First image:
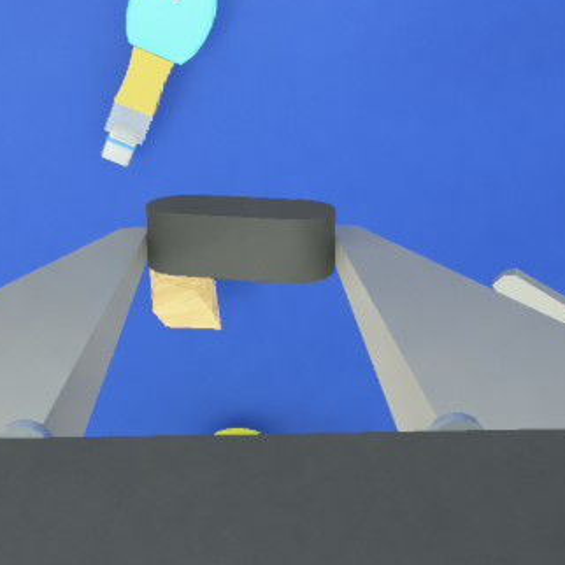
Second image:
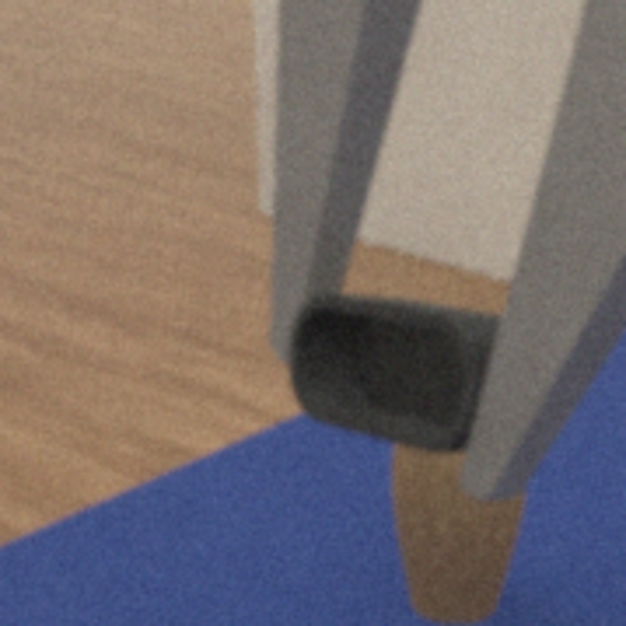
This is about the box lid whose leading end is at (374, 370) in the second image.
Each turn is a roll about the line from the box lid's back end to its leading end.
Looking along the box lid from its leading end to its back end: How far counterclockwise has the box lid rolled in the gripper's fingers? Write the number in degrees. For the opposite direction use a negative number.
15

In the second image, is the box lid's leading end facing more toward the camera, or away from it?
Toward

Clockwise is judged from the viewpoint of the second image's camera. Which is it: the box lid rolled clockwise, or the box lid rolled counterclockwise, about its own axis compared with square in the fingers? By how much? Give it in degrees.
Counterclockwise, 15°
